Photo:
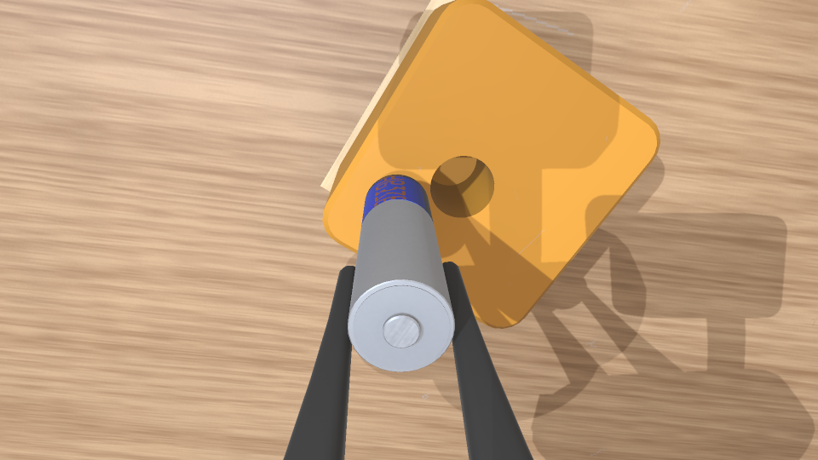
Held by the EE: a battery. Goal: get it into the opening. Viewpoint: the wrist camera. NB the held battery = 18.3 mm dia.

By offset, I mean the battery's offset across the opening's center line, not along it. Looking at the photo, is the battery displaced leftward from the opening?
Yes
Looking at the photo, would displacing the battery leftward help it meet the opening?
No
